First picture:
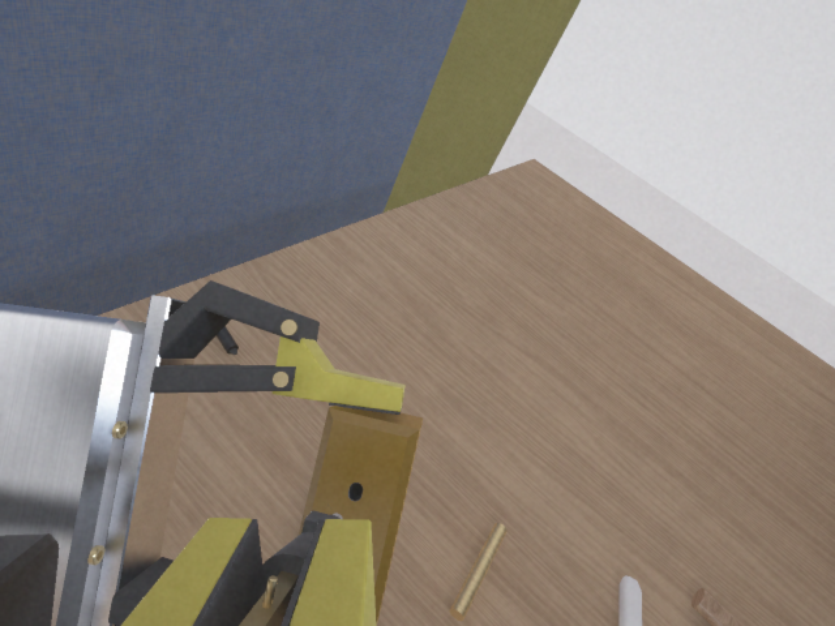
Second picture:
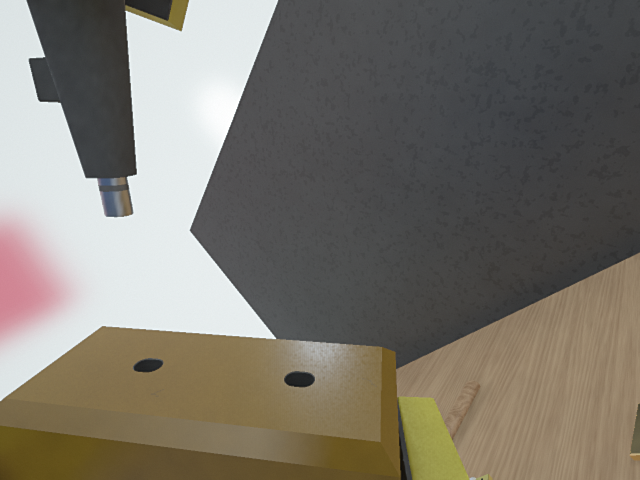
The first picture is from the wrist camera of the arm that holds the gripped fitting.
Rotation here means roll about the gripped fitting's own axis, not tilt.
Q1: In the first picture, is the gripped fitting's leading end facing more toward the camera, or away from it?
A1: Away

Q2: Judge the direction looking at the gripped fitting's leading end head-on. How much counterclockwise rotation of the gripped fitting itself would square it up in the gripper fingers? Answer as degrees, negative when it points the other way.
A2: -13

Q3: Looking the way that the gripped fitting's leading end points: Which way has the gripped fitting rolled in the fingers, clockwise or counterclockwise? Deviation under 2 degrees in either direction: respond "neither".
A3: Clockwise

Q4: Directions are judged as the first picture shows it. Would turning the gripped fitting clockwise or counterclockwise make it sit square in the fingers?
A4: Counterclockwise
